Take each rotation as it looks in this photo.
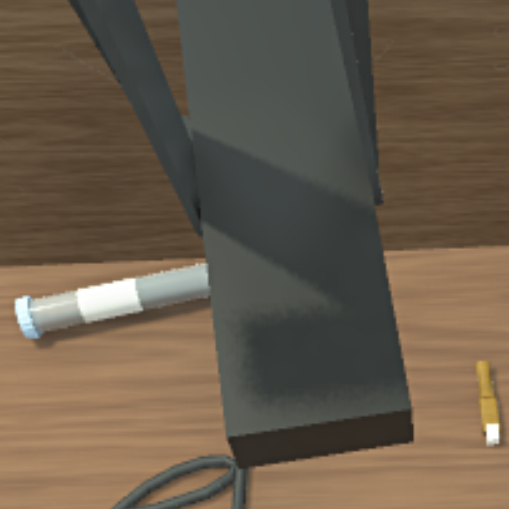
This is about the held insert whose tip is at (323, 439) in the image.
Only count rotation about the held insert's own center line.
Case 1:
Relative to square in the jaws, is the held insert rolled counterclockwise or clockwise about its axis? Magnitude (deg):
4° clockwise
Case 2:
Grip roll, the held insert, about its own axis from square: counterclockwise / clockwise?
clockwise
